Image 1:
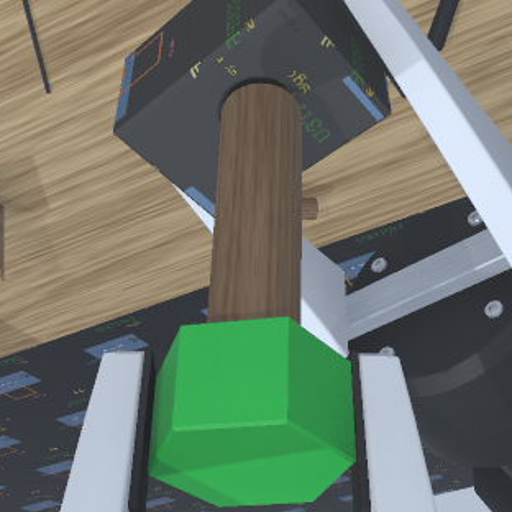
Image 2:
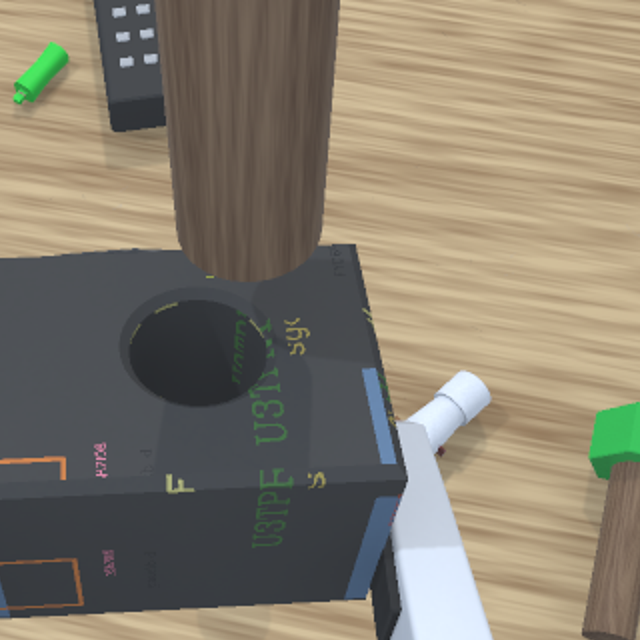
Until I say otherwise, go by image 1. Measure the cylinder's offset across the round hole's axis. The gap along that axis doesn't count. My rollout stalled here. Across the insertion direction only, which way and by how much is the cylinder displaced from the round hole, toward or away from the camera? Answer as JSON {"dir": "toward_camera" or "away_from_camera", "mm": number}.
{"dir": "toward_camera", "mm": 8}

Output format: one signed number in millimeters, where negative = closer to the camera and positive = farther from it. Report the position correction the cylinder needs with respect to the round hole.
8

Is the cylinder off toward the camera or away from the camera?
toward the camera

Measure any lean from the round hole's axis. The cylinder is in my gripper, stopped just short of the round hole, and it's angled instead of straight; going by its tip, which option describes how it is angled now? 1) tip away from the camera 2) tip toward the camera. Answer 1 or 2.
2

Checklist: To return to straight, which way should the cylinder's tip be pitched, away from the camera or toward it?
The tip should be pitched 5° away from the camera.
